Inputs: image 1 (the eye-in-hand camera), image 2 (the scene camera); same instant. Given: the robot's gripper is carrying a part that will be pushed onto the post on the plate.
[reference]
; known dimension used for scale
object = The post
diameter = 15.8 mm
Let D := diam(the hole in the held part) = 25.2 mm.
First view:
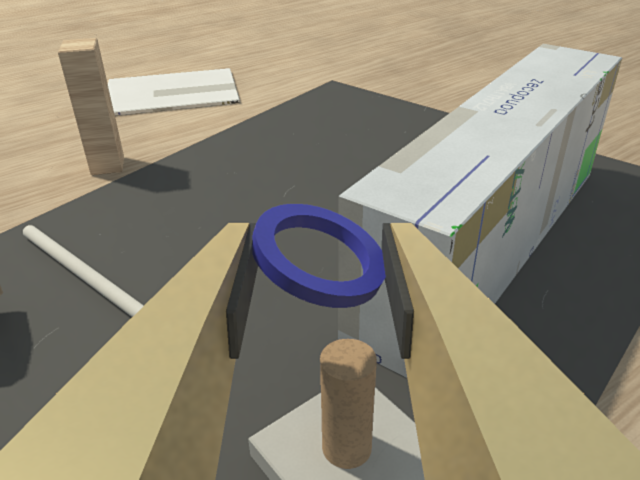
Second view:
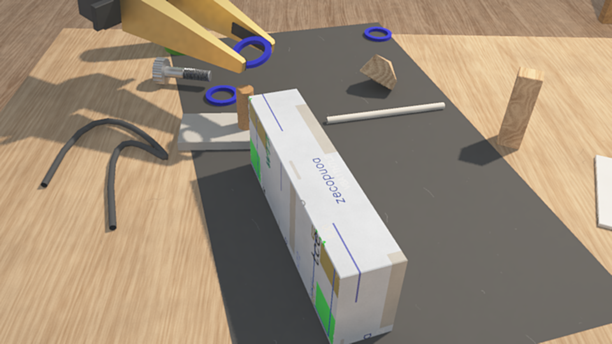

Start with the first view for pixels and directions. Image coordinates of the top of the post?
(348, 358)
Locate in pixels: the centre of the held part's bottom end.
(316, 259)
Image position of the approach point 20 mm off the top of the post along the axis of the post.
(349, 304)
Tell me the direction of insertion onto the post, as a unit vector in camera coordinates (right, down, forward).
[0.02, 0.82, 0.58]
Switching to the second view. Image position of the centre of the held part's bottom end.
(252, 54)
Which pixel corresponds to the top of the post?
(244, 89)
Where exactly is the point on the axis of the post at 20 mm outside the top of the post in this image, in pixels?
(243, 69)
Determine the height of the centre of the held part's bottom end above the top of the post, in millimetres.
32.2 mm
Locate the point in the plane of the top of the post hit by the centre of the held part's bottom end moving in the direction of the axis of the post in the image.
(253, 86)
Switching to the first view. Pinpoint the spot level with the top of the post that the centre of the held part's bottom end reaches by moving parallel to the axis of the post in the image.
(319, 349)
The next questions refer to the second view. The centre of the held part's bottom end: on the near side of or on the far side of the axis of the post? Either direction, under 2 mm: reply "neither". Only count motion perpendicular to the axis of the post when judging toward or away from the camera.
far side
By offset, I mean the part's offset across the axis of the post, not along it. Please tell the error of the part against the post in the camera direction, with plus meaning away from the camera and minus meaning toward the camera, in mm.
+3.9 mm
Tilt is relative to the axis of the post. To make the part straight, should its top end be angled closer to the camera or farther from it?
It should be angled farther from the camera.
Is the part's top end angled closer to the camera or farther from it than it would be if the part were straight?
It's angled closer to the camera.
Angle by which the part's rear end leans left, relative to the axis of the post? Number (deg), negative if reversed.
14
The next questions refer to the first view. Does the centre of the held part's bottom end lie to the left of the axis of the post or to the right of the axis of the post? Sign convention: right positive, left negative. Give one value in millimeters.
-8.3
